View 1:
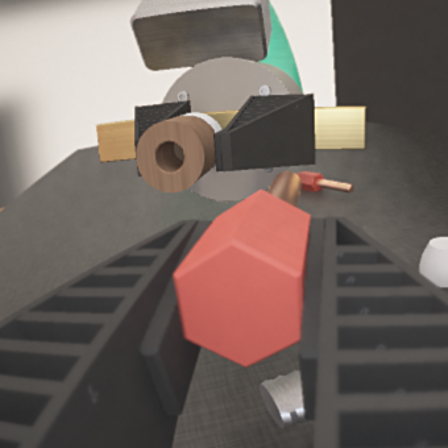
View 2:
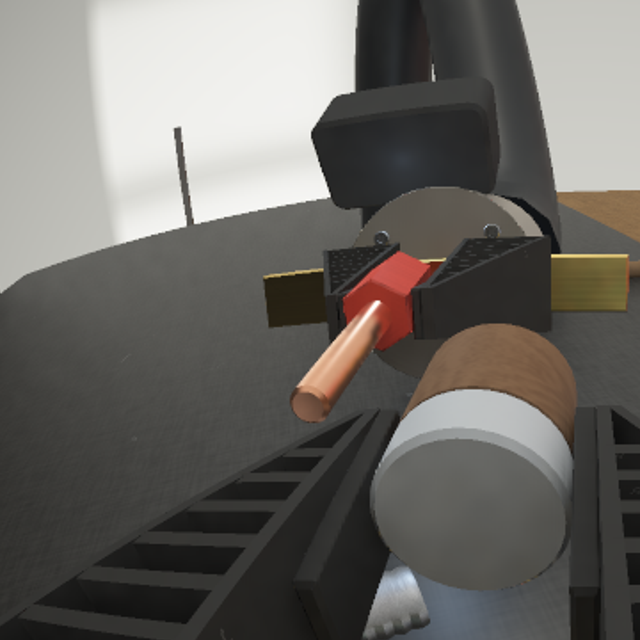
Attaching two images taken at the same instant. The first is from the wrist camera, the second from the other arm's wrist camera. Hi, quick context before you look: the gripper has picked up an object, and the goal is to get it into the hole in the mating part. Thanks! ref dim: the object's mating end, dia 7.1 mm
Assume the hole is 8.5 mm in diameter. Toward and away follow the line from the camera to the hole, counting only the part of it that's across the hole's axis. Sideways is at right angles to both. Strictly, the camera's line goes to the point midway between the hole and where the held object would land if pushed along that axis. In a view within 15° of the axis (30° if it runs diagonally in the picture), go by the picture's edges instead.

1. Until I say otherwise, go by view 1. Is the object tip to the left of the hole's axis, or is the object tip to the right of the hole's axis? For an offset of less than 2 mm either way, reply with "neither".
right
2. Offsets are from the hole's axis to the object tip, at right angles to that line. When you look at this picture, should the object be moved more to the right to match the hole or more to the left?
left
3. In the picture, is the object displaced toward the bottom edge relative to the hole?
Yes
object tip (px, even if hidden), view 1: (287, 184)
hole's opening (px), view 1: (169, 157)
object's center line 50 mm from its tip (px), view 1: (254, 266)
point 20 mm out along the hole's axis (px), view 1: (140, 173)
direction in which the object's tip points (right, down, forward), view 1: [0.00, -0.41, 0.91]
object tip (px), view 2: (307, 407)
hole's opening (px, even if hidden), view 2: (499, 395)
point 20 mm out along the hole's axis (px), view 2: (515, 337)
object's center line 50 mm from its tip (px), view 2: (389, 300)
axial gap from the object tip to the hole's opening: 11 mm
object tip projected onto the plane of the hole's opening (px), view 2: (282, 442)
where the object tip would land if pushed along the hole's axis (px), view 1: (291, 175)
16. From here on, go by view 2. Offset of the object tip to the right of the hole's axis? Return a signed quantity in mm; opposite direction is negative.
-24
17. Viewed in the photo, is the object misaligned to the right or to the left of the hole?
Left
